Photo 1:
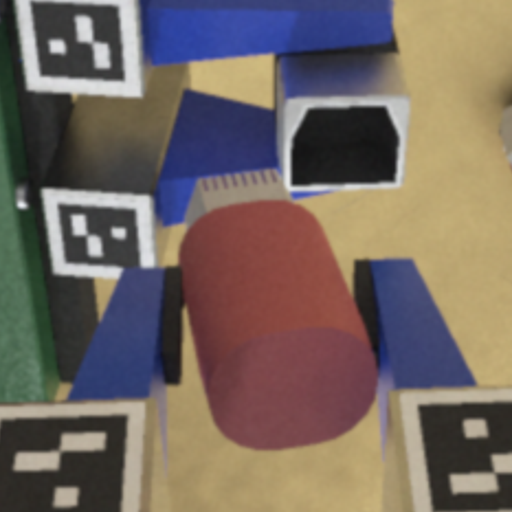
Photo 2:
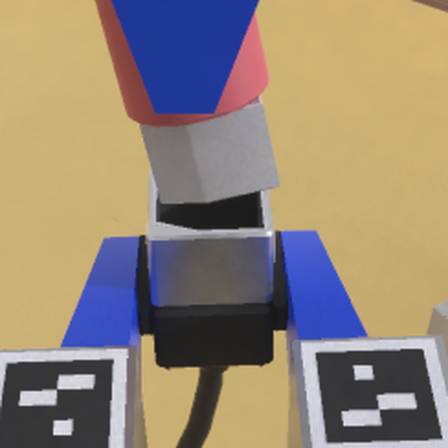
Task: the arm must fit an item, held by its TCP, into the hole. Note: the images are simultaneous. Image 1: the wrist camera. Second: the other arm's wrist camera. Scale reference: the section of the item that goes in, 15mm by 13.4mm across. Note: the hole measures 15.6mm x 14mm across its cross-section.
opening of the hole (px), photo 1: [345, 146]
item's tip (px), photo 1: [240, 217]
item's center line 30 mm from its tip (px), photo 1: [279, 342]
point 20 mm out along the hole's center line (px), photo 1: [360, 238]
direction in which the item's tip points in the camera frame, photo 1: [-0.16, -0.47, 0.87]
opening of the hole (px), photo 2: [208, 197]
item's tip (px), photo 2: [217, 172]
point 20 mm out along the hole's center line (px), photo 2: [203, 63]
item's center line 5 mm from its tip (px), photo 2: [207, 133]
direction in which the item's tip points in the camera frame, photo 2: [0.23, 0.87, 0.44]
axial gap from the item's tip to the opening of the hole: 13.5 mm
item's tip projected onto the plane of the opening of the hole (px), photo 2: [220, 265]
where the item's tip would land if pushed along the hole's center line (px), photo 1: [237, 156]

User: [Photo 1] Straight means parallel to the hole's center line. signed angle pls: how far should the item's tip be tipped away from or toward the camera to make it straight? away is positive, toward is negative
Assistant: -10°

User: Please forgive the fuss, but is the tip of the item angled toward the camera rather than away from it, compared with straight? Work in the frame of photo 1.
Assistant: No

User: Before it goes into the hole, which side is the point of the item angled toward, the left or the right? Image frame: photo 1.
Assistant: It's angled toward the left.

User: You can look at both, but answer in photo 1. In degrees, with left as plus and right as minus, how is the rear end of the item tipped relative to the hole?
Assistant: -8°

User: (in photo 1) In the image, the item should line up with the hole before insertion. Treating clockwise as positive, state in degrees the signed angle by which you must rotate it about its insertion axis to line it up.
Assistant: +2°

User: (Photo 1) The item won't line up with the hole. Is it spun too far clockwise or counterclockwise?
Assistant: It's spun 2° too far counterclockwise.

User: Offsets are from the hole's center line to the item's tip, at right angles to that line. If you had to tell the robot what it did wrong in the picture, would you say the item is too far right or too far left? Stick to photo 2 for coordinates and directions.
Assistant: I'd say it's too far right.

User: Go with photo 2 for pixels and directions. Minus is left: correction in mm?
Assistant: -1.2 mm
